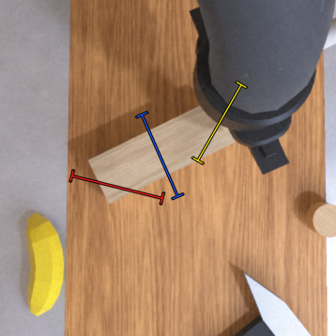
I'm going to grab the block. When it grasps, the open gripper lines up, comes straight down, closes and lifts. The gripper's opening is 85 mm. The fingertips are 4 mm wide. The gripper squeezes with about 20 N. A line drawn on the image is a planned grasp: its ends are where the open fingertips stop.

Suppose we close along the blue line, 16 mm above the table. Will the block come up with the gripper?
Yes.
